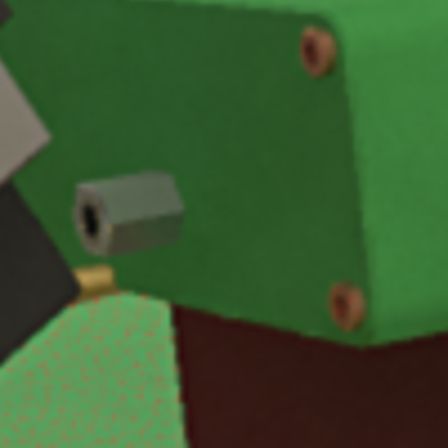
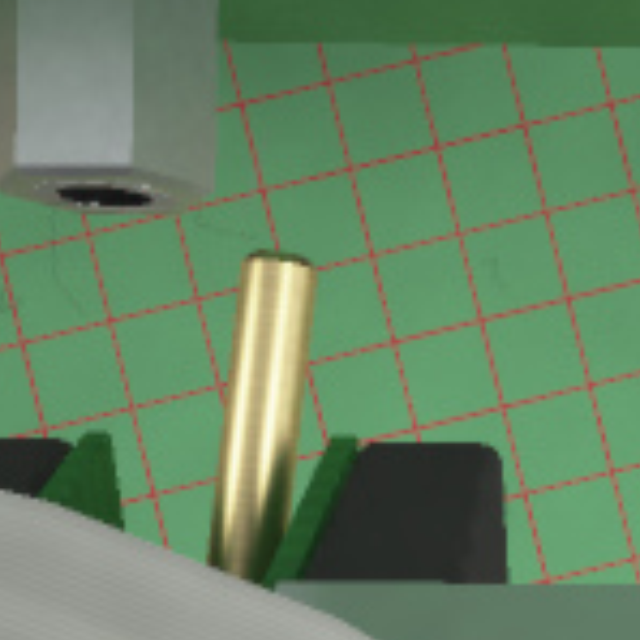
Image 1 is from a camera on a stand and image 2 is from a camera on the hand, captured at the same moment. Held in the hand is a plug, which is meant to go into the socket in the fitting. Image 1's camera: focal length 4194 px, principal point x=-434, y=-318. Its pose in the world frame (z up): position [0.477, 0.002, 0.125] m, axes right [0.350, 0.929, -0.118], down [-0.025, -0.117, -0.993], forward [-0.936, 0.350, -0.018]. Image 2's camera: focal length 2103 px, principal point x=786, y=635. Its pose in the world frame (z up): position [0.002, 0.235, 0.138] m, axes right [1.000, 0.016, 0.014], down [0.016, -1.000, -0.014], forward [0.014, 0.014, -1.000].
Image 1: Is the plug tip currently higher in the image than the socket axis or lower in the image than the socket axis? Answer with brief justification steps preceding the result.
Tip at x=111, y=278, socket at x=90, y=220
Gap along the axis ≈ 1.6 mm
Pushed straight in, it lands at x=121, y=276
Its miss has a component of 60.4 px toward the bottom of the picture
Scale that way ≈ 7.53 px/mm
Offset = 60.4 / 7.53 = 8.0 mm
So: lower
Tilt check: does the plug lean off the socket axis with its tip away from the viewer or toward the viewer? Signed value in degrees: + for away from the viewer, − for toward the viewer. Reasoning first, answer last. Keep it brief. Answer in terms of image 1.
Tip at x=111, y=278
10 mm back along its center line: x=41, y=289
If it were straight, that would be at x=45, y=291
The difference has a component of 3.2 px away from the viewer
At about 3.3 px/mm, that's 3.2 / 3.3 = 1.0 mm
Its rear end leans asin(1.0 / 10) = 6° that way, so its tip points toward the viewer
So: -6
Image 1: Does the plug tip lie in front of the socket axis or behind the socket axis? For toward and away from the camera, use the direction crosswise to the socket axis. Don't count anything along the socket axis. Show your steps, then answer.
Image 1: tip at x=111, y=278, socket at x=90, y=220
Image 2: tip at x=281, y=256, socket at x=104, y=196
Let g be the gap along the axis, d the offset away from image 1's camera, and s the offset downward in image 1
s ≈ 8.0 mm
In image 1 it looks -1.3 mm out along the axis: 0.89 g + 0.45 d = -1.3
In image 2 it looks 8.9 mm across the axis (right is positive): -0.88 d + 0.47 s = 8.9
Solving: g = 1.5 mm, d = -5.8 mm
So: in front
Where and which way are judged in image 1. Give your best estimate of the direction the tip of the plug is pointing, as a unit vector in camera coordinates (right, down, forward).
[0.96, -0.12, 0.26]
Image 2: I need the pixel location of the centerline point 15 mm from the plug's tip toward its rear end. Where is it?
x=248, y=538
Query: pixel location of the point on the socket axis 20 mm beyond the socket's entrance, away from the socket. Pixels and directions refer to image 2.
x=98, y=600
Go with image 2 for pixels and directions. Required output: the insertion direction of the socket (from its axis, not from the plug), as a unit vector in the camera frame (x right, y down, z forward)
[0.01, -1.00, 0.01]
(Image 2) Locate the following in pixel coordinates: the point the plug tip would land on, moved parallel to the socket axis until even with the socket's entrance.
x=281, y=226
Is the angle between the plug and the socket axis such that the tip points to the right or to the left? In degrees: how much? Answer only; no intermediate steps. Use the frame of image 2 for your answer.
right, 6°
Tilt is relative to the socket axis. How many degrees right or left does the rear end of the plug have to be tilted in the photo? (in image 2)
6° right.
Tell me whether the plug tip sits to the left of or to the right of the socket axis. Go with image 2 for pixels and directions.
right
